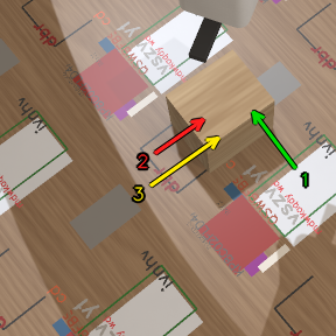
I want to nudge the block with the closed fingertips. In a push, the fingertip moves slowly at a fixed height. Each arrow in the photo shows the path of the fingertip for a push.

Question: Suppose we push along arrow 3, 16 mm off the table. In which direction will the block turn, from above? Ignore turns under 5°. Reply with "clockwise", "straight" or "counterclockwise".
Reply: counterclockwise
